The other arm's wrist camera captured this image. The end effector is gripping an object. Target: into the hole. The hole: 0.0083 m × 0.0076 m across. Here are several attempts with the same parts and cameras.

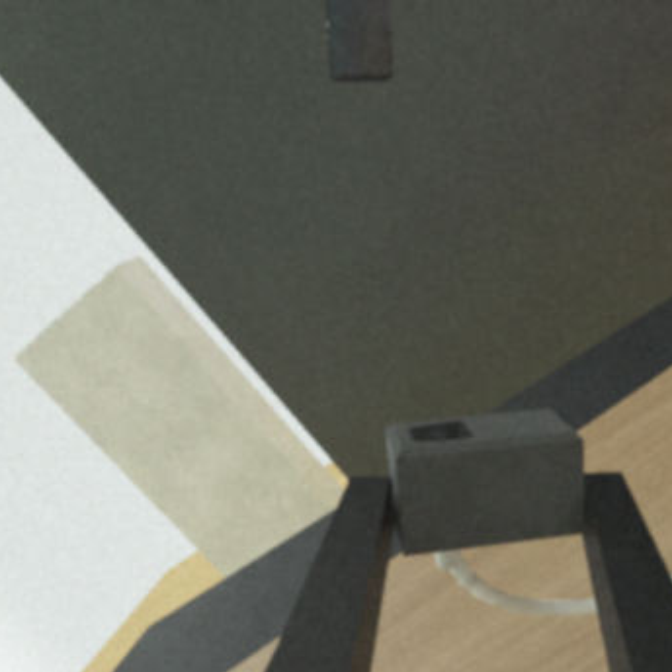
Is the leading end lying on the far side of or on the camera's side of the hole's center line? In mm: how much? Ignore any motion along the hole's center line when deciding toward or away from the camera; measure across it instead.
5 mm to the camera's side
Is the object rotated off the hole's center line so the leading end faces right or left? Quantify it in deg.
1° left
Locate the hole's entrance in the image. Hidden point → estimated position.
(439, 431)

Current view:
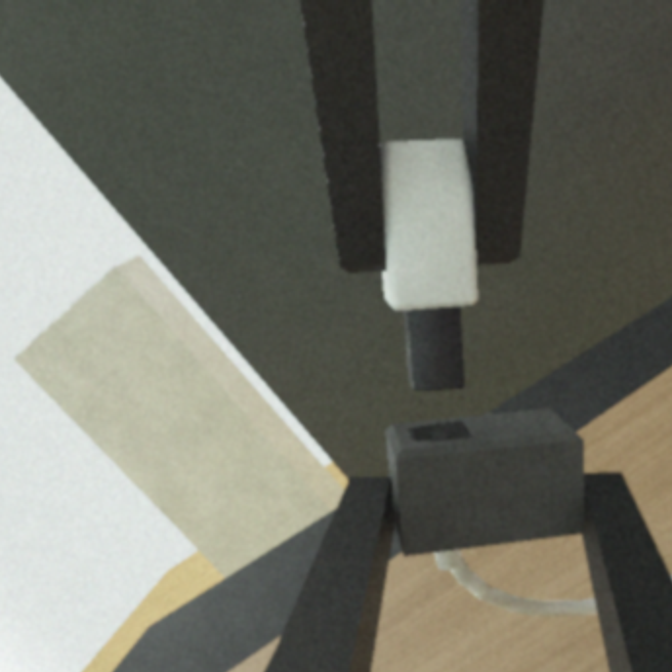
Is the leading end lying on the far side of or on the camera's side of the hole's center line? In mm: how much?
0 mm
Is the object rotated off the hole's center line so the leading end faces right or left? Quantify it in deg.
0°
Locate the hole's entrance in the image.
(439, 431)
